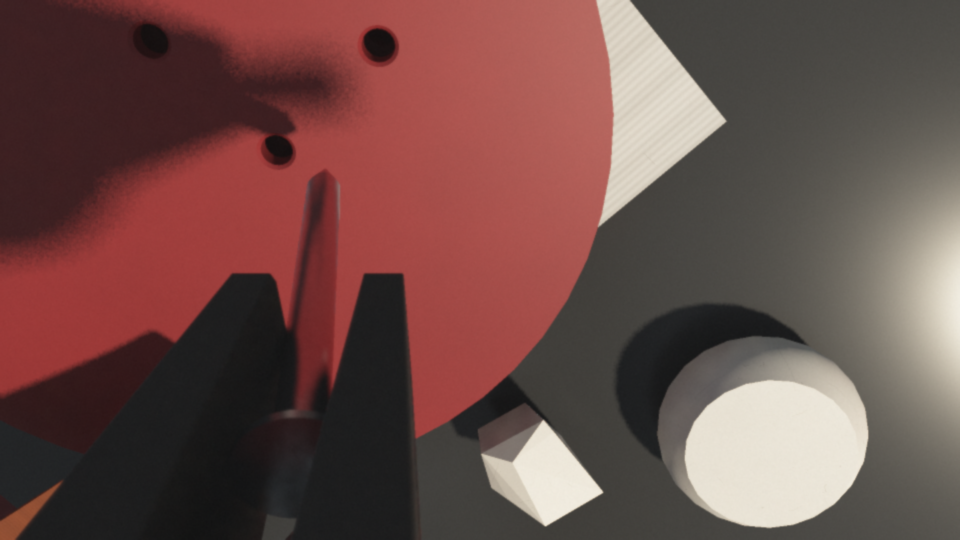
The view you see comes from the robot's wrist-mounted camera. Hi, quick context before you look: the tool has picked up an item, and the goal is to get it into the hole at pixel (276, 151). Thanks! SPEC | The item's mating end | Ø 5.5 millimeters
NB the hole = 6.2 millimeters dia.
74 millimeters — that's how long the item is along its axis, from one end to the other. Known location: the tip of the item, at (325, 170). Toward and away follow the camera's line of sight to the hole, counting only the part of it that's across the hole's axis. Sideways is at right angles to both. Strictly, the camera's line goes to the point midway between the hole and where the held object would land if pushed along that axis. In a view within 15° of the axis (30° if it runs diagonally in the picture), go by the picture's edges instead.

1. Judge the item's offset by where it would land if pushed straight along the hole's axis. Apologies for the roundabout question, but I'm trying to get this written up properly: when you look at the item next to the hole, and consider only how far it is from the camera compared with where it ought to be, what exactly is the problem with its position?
It's too close to the camera
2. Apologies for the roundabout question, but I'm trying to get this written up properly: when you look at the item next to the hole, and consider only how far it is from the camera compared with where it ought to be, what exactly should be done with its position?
Move it farther from the camera
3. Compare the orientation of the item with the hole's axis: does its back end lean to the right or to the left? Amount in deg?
4° right
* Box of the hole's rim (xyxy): [260, 136, 292, 166]
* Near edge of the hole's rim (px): (281, 137)
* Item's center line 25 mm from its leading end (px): (319, 233)
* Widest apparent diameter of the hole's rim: 33 px
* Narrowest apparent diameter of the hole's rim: 29 px
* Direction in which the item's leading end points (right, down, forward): [-0.14, -0.48, 0.86]
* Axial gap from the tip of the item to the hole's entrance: 16.1 mm
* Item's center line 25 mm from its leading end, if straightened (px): (304, 234)
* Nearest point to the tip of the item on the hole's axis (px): (260, 183)
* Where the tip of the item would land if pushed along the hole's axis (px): (335, 140)
